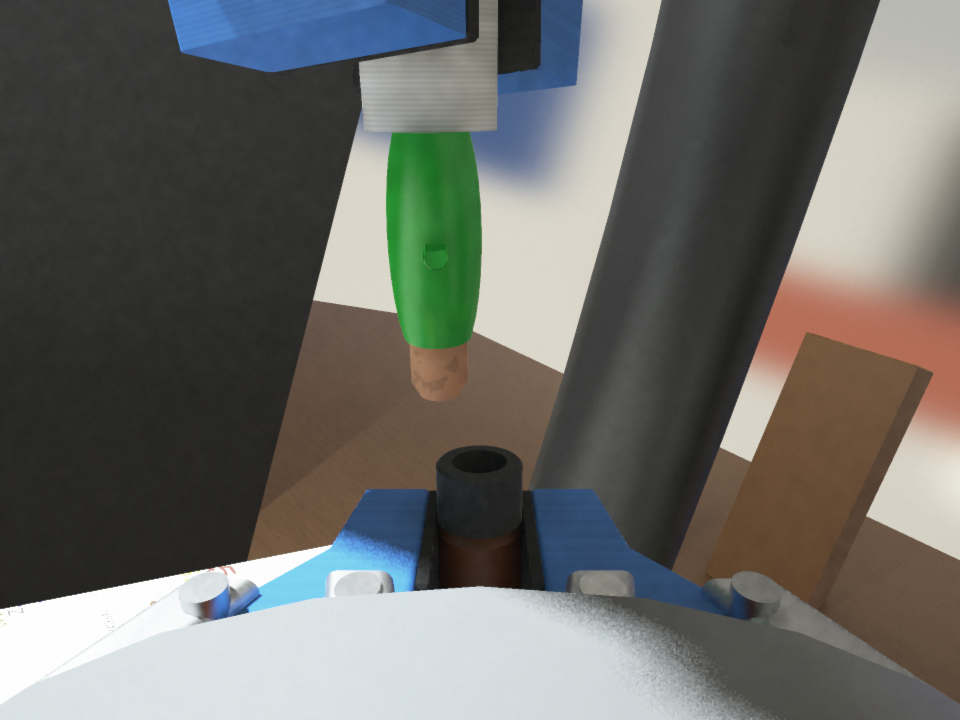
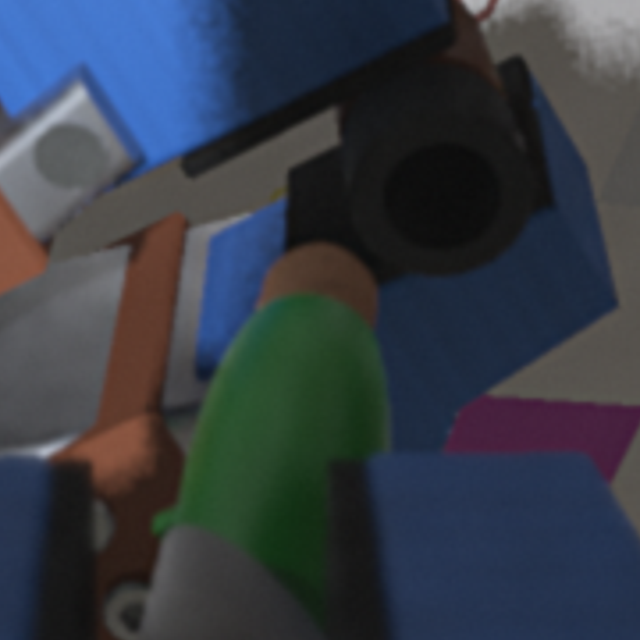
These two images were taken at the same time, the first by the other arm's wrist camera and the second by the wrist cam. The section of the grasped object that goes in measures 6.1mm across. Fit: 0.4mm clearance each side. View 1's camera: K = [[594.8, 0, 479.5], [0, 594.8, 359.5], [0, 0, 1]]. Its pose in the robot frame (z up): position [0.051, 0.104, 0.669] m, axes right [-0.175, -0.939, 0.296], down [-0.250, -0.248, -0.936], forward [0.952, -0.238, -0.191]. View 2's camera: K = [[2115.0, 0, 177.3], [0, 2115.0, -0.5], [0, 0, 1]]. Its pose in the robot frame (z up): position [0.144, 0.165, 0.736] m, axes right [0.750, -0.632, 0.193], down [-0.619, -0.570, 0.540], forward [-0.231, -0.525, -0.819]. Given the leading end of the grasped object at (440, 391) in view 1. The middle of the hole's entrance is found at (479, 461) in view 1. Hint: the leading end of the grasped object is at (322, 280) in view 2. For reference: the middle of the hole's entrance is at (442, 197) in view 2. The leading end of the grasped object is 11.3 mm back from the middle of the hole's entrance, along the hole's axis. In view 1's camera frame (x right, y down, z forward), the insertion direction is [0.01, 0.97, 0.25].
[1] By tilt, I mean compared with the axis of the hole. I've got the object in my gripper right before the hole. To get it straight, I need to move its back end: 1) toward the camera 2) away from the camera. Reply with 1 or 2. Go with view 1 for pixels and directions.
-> 2
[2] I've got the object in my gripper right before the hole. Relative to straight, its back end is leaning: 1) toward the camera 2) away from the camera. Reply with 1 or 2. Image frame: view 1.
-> 1
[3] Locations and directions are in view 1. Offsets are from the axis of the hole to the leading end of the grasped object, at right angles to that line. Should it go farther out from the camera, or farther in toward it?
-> Farther out from the camera, 6.2 mm.
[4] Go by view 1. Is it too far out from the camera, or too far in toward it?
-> Too far in toward the camera, 6.2 mm.
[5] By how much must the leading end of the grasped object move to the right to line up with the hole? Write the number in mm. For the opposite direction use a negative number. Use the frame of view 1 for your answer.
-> +4.5
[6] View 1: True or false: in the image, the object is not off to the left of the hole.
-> False
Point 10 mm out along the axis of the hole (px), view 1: (478, 385)
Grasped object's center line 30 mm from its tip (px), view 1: (429, 94)
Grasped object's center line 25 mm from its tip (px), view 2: (263, 595)
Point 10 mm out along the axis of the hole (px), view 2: (462, 275)
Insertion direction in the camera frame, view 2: [0.01, -0.34, 0.94]
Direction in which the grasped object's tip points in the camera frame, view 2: [0.16, -0.43, 0.89]
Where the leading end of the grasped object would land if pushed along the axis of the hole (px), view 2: (312, 191)
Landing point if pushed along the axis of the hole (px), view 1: (442, 484)
